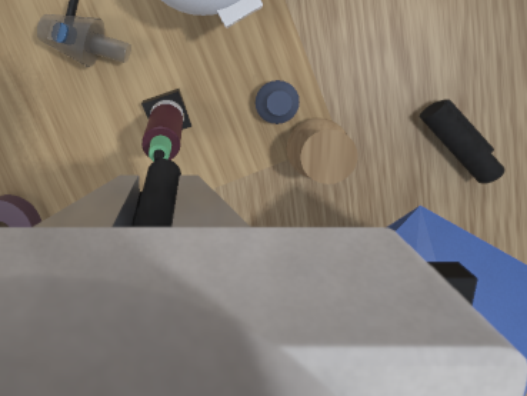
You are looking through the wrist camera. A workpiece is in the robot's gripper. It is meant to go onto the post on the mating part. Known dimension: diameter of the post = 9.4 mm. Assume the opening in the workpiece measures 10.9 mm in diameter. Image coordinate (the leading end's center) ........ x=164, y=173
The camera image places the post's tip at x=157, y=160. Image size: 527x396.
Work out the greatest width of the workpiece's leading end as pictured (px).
34 px
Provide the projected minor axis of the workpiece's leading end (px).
29 px
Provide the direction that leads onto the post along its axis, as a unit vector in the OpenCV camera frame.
[0.00, -0.40, 0.92]
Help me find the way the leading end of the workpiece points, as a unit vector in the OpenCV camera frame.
[0.00, -0.40, 0.92]
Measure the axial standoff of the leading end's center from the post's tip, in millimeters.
10.3 mm
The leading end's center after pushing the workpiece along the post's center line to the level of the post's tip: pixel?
x=166, y=161
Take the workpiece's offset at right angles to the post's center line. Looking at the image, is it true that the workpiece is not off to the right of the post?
No
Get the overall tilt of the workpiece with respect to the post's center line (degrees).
0 degrees
